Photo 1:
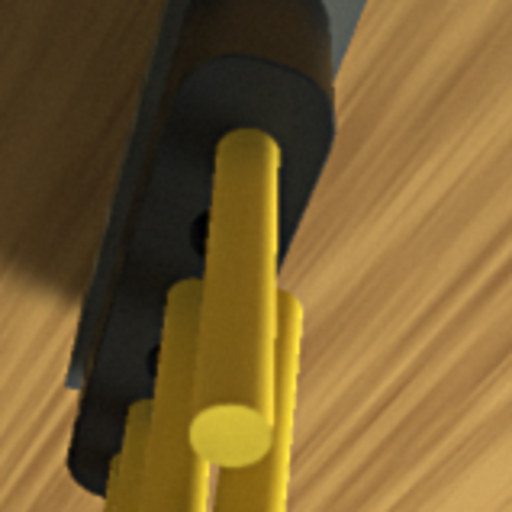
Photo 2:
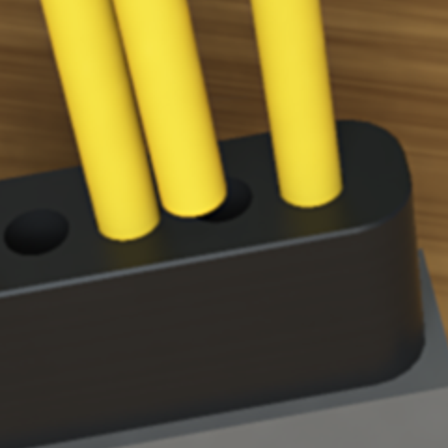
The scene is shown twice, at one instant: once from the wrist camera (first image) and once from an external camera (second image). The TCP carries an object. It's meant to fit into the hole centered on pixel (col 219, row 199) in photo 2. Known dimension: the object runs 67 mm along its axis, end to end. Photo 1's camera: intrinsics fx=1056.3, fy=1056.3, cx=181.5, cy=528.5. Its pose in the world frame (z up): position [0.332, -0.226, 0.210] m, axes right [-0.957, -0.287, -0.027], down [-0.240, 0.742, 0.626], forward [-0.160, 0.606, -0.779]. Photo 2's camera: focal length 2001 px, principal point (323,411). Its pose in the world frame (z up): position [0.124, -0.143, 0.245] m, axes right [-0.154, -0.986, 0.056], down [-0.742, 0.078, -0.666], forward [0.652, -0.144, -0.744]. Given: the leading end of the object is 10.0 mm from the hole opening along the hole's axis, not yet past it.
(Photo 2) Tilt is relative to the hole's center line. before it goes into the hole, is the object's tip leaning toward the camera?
yes

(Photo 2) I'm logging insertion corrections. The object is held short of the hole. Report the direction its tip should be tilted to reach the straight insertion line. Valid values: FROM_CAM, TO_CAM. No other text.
FROM_CAM

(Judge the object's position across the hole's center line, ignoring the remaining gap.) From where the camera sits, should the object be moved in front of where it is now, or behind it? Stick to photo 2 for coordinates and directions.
behind

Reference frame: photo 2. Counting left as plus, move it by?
-3 mm

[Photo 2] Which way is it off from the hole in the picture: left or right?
Left
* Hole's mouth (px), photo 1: (219,235)
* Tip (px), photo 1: (272,313)
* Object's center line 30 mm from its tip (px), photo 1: (254,466)
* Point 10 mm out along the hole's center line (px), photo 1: (215,277)
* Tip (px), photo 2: (193,193)
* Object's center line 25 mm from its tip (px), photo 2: (155,25)
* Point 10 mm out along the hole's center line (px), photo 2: (208,141)
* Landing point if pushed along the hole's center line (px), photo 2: (205,251)
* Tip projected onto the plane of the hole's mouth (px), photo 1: (273,271)

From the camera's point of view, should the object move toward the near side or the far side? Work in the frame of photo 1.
Toward the near side.

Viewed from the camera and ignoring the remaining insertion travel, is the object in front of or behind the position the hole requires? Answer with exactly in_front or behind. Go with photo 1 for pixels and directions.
behind
